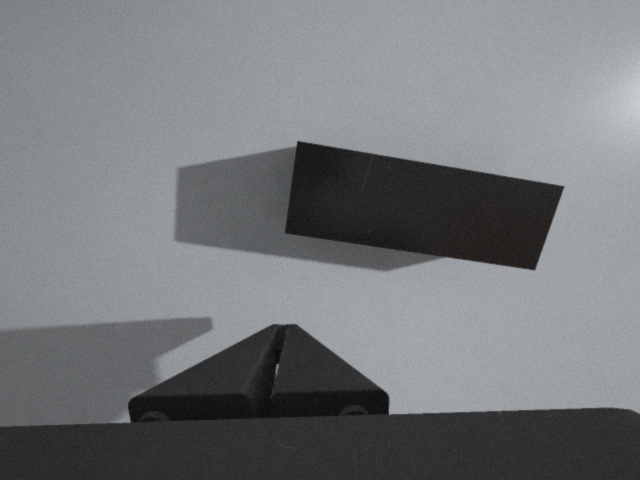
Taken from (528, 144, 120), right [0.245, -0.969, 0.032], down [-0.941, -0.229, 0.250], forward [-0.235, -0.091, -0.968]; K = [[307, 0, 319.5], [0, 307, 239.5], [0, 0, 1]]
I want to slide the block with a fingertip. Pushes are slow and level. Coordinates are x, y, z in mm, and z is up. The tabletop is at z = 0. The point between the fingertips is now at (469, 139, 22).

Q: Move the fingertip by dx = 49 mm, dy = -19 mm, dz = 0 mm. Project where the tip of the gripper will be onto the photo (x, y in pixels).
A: (375, 210)

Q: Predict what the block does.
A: It slides, and turns clockwise by about 15° (seen from above).
